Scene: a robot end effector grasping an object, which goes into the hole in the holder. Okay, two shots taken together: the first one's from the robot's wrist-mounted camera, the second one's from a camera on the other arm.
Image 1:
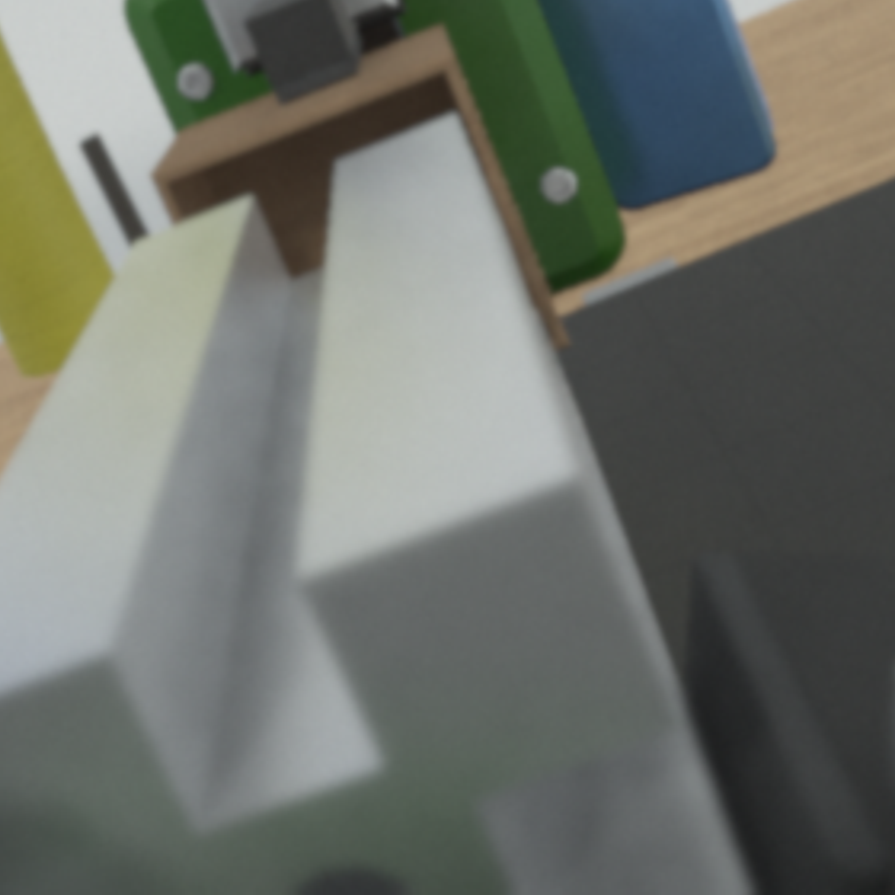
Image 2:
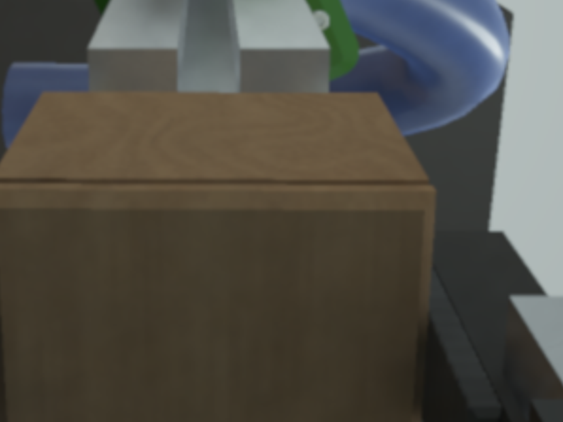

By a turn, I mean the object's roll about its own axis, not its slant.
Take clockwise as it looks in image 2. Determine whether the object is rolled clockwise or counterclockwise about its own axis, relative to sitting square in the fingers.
Clockwise

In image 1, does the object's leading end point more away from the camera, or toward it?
Away
